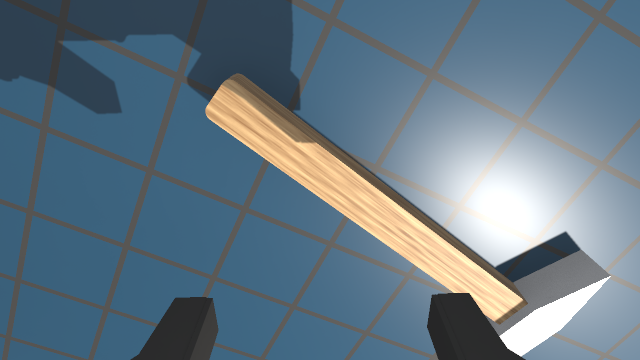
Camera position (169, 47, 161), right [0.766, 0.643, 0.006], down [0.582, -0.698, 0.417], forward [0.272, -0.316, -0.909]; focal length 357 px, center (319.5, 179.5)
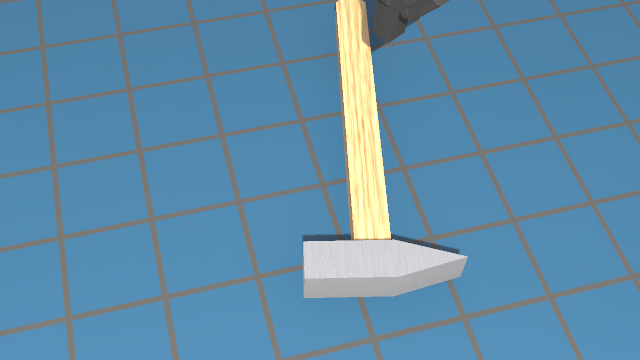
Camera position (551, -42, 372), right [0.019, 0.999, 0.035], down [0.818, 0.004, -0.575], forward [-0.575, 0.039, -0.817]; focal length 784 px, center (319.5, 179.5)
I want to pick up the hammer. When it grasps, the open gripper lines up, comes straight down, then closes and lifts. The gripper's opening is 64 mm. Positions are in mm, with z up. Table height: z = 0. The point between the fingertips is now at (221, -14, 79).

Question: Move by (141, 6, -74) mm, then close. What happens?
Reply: It's held firmly, and lifts cleanly.

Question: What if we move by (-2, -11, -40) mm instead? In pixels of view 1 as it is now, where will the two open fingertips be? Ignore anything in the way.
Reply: (222, 253) and (378, 251)

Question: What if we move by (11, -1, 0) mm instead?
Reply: (244, 333) and (450, 330)
